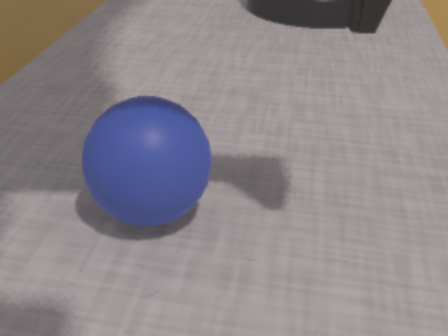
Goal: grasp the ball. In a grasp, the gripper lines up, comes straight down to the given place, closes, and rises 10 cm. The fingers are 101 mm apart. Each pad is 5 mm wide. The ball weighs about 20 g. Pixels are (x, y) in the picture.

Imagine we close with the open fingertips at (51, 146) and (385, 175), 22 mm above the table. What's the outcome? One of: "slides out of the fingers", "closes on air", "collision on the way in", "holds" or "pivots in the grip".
holds
